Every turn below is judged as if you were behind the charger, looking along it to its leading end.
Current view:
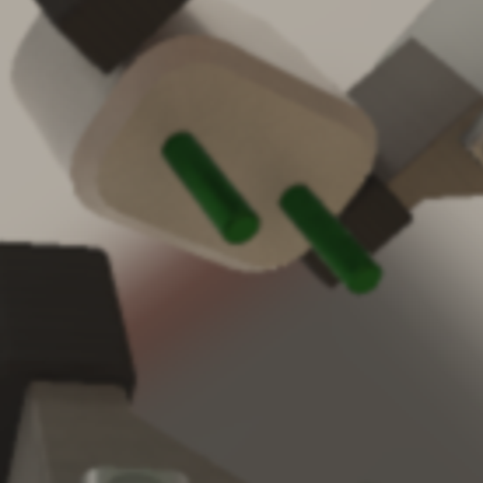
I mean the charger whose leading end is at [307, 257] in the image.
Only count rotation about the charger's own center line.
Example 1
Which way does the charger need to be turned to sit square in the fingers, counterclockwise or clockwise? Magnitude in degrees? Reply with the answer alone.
16 deg counterclockwise
